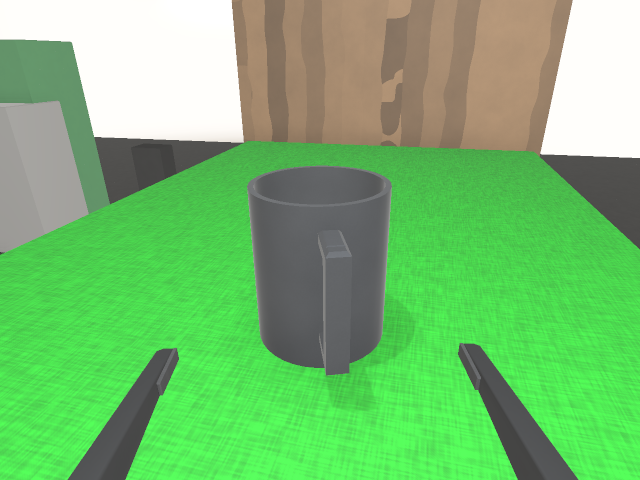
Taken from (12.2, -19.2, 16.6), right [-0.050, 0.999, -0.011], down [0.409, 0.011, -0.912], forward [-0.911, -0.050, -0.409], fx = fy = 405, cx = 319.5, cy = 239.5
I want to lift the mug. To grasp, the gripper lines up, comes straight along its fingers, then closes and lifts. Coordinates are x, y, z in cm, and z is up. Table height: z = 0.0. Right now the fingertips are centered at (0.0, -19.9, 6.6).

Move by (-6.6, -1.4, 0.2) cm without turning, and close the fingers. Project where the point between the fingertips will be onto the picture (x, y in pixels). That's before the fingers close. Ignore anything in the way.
(299, 263)

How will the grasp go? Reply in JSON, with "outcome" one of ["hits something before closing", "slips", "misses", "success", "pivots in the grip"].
{"outcome": "success"}

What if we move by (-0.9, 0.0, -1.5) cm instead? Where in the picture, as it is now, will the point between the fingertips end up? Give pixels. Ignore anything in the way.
(320, 364)

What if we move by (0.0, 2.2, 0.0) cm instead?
(377, 352)

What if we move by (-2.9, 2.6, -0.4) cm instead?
(382, 316)

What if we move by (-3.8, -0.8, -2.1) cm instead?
(307, 332)

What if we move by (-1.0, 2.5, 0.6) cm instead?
(383, 323)

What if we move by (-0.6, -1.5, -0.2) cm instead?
(281, 342)

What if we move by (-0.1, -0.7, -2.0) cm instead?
(303, 388)

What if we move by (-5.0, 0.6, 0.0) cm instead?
(337, 283)
